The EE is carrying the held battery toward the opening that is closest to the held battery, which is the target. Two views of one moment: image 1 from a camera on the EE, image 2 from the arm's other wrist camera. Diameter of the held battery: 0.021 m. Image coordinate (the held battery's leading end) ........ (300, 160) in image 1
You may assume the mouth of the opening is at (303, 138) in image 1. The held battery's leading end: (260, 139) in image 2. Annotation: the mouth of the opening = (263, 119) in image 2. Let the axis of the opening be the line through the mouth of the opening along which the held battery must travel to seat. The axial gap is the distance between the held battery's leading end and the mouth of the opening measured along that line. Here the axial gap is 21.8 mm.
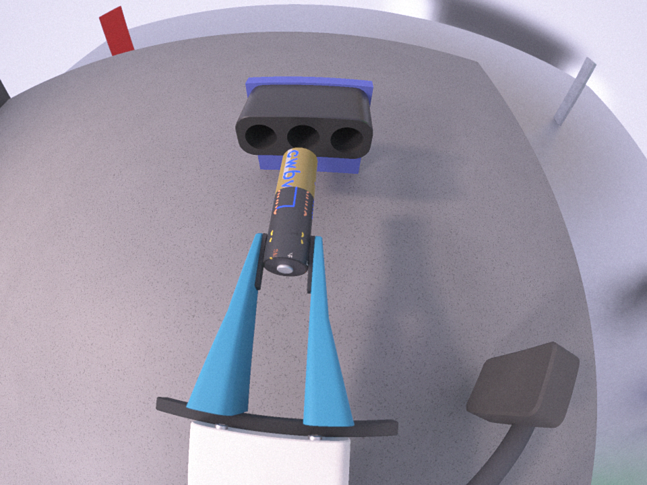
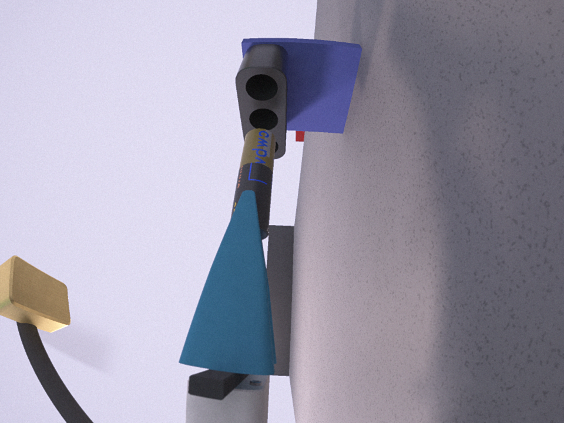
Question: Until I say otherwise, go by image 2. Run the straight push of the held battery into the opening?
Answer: Yes. It's lined up and straight, so guide it straight in.
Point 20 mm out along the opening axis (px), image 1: (300, 158)
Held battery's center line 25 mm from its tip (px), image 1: (295, 192)
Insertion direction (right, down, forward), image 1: [0.04, -0.86, 0.50]
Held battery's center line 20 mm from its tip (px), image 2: (257, 161)
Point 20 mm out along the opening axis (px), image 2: (260, 137)
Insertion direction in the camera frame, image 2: [0.04, -0.86, 0.50]
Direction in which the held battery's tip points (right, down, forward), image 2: [0.04, -0.87, 0.50]
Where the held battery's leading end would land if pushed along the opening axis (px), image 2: (263, 119)
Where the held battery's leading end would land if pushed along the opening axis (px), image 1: (303, 137)
